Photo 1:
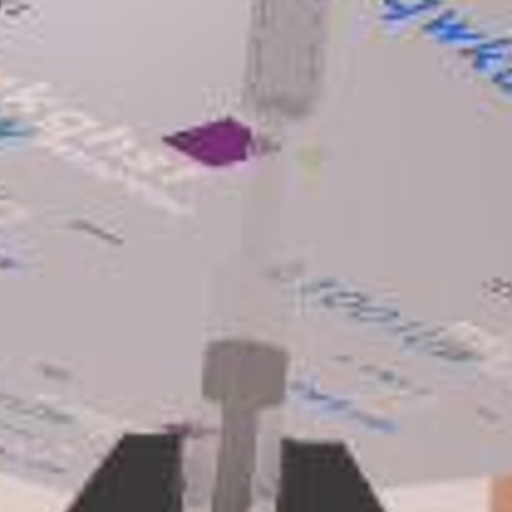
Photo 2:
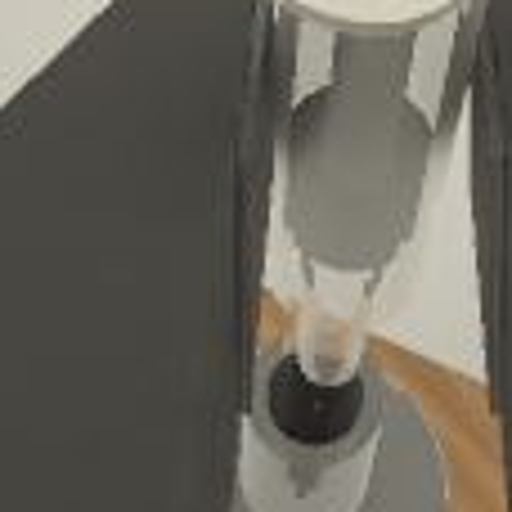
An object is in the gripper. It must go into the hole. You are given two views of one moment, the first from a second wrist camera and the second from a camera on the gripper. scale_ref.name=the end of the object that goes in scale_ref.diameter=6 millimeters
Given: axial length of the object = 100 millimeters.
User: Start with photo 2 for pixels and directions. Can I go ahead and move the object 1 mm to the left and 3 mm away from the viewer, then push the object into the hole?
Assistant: No. That move goes the wrong way. Move the object 1 mm to the left and 3 mm toward the viewer. Then slide it straight in.
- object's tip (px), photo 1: (271, 117)
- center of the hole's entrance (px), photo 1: (280, 107)
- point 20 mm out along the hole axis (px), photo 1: (266, 243)
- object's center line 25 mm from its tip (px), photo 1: (253, 287)
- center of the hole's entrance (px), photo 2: (315, 394)
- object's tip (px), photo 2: (329, 355)
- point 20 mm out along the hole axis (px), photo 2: (326, 308)
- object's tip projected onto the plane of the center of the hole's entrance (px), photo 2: (329, 356)
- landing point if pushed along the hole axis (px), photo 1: (271, 116)
